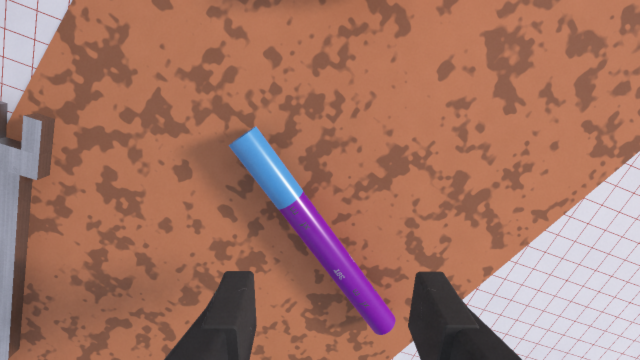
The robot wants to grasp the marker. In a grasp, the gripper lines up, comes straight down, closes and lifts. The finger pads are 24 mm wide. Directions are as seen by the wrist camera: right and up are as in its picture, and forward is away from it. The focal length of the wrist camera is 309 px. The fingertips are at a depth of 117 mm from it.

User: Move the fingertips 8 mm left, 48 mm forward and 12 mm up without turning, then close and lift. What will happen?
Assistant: It slips out of the fingers as they lift.
